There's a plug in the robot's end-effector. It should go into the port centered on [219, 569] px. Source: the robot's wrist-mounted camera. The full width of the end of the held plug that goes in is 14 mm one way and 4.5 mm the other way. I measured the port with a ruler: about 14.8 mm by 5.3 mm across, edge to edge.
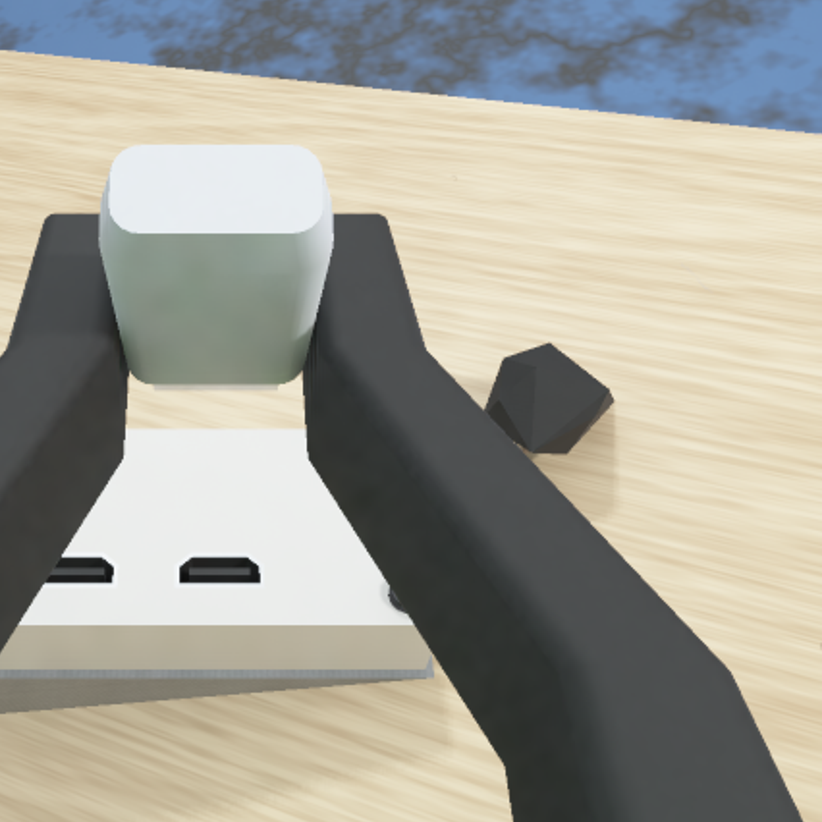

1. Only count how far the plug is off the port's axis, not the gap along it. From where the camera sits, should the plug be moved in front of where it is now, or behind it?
behind
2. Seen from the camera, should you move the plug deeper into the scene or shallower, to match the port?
Deeper
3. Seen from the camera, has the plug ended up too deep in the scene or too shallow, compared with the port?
Too shallow
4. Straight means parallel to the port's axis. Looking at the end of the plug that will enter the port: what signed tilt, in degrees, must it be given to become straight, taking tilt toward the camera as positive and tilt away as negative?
18°
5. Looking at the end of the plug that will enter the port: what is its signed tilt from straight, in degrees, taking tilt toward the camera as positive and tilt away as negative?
-18°
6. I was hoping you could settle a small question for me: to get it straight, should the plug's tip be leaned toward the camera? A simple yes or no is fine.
Yes
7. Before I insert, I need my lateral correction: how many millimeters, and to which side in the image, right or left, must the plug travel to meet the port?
0.8 mm, right
